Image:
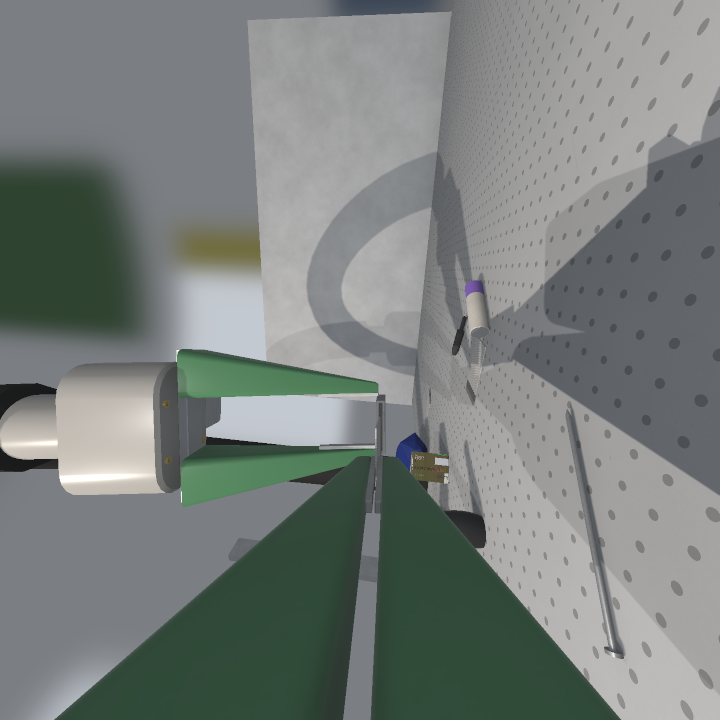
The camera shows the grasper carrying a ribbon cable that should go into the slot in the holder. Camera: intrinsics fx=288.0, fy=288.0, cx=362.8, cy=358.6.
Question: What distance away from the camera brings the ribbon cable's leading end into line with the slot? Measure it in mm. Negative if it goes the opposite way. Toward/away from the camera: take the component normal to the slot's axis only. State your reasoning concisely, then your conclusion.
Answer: Tip at (380, 438), slot at (380, 427)
Gap along the axis ≈ 5.8 mm
Pushed straight in, it lands at (380, 435)
Its miss has a component of 8.6 px further from the camera
Scale that way ≈ 1.6 px/mm
Offset = 8.6 / 1.6 = 5.4 mm
Answer: -5.4
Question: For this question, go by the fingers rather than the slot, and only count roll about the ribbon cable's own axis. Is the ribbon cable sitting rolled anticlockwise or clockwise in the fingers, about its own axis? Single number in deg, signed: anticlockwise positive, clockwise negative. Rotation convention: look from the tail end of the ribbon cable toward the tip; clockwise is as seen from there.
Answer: 0
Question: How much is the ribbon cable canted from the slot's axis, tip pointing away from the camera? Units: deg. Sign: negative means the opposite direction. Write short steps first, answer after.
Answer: If it were straight, the ribbon cable would be seen about 17° from end-on
It's seen about 11° from end-on
Its tail end leans 17 - 11 = 6° nearer to the camera, so its tip points further from the camera
Answer: 6
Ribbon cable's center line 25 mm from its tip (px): (378, 448)
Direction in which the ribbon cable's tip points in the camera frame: [0.10, 0.08, 0.99]
